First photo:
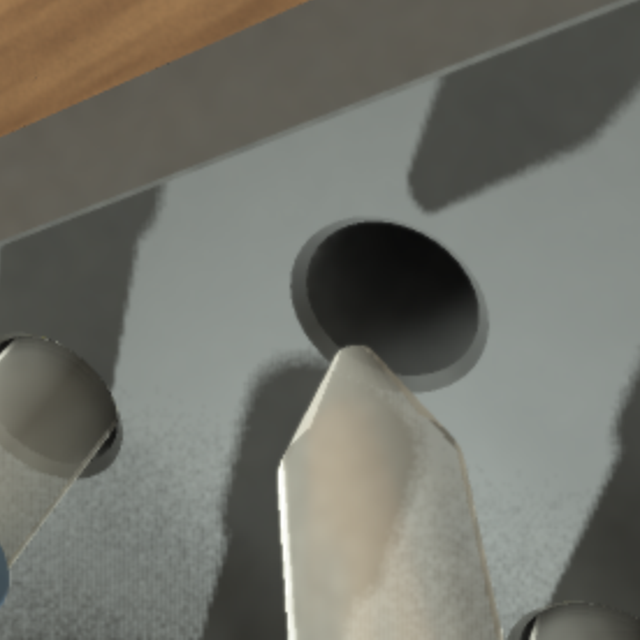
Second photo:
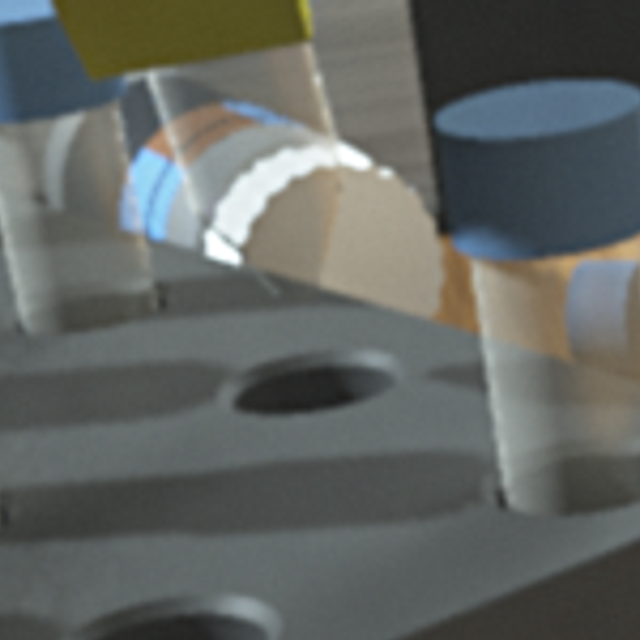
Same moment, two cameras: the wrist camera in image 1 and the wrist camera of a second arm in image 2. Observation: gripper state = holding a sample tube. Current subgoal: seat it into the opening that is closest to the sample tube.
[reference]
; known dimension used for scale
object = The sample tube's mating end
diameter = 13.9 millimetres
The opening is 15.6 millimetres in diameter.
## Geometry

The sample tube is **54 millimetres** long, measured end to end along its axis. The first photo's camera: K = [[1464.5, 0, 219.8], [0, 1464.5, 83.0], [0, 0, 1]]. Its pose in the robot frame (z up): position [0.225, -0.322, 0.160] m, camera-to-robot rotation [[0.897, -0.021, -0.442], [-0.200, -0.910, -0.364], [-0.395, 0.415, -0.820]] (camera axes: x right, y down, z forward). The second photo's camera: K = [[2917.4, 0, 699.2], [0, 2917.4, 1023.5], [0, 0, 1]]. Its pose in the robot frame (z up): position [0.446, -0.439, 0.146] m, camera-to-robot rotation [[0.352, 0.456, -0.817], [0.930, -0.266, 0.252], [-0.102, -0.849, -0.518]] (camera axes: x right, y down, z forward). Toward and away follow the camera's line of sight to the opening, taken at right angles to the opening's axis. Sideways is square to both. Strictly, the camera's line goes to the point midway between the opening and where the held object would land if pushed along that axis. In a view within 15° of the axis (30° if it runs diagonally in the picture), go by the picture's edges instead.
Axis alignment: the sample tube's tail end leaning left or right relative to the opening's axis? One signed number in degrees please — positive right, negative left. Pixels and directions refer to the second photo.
-5

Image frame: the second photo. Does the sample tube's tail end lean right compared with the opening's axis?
no

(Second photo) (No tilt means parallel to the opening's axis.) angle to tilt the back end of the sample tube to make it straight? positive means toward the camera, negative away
-24°

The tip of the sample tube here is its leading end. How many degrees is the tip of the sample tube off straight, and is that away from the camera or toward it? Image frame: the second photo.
24°, away from the camera

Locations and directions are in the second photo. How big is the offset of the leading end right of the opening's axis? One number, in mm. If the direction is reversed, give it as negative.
0

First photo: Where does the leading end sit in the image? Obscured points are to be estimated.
(355, 361)

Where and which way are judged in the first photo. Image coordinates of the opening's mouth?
(387, 306)

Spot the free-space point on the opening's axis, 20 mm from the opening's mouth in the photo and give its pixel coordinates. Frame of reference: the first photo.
(306, 451)

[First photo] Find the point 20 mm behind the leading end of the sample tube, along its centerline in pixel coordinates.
(383, 558)

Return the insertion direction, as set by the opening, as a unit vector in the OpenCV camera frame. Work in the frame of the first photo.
[0.39, -0.42, 0.82]

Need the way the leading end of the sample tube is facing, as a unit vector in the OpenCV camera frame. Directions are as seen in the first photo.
[-0.02, -0.52, 0.85]

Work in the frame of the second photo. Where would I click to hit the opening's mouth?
(311, 381)

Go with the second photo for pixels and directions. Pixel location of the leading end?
(299, 291)

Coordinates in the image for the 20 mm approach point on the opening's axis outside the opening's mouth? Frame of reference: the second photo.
(273, 168)

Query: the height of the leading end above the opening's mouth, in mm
9 mm

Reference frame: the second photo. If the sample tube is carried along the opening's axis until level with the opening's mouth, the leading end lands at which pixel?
(315, 381)

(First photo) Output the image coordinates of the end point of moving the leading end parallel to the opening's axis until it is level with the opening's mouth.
(387, 303)
